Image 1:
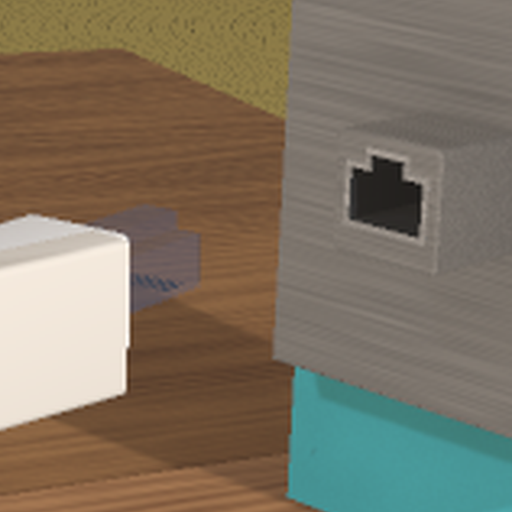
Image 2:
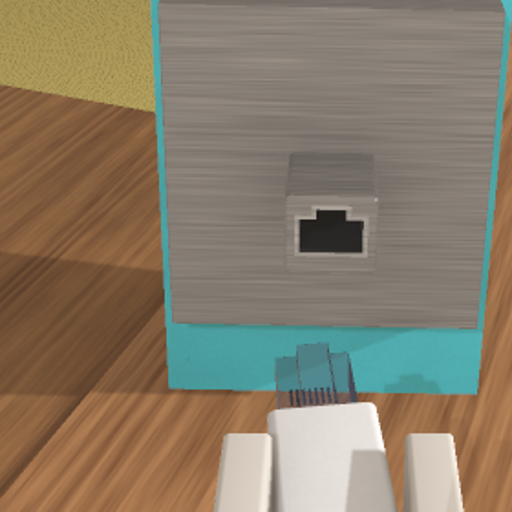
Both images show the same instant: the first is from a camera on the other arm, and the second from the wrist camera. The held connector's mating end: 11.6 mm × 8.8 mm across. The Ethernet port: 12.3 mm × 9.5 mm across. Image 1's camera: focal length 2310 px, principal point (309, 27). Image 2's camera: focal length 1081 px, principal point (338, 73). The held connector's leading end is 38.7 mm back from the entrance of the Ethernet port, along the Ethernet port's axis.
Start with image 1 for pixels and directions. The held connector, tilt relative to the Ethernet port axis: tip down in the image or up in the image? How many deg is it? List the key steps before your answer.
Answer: Tip at (161, 251)
10 mm back along its center line: (107, 270)
If it were straight, that would be at (100, 265)
The difference has a component of 7.0 px down in the image
At about 8.61 px/mm, that's 7.0 / 8.61 = 0.8 mm
Its tail end leans asin(0.8 / 10) = 5° that way, so its tip points up in the image
So: Up, 5°
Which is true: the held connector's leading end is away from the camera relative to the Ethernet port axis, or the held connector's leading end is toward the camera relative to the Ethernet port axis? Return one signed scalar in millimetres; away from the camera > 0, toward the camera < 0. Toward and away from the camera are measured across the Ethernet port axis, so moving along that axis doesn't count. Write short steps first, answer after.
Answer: Image 1: tip at (161, 251), Ethernet port at (385, 202)
Image 2: tip at (311, 370), Ethernet port at (331, 236)
Let g be the gap along the axis, d the offset away from image 1's camera, and s the offset downward in image 1
s ≈ -0.3 mm
In image 1 it looks 27.5 mm out along the axis: 0.65 g + 0.76 d = 27.5
In image 2 it looks -2.8 mm across the axis (right is positive): -0.93 d + 0.36 s = -2.8
Solving: g = 38.9 mm, d = 2.9 mm
So: 2.9
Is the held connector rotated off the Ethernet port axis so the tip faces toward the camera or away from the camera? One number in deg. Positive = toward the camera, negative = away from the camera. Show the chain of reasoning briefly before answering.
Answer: Tip at (161, 251)
10 mm back along its center line: (107, 270)
If it were straight, that would be at (100, 265)
The difference has a component of 5.5 px toward the camera
At about 5.77 px/mm, that's 5.5 / 5.77 = 1.0 mm
Its tail end leans asin(1.0 / 10) = 6° that way, so its tip points away from the camera
So: -6
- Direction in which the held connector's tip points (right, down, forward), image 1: [0.57, -0.15, 0.81]
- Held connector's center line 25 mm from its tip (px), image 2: (329, 492)
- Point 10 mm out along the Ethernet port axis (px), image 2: (330, 265)
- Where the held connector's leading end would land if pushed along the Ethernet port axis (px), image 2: (316, 239)
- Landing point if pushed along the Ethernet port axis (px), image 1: (368, 203)
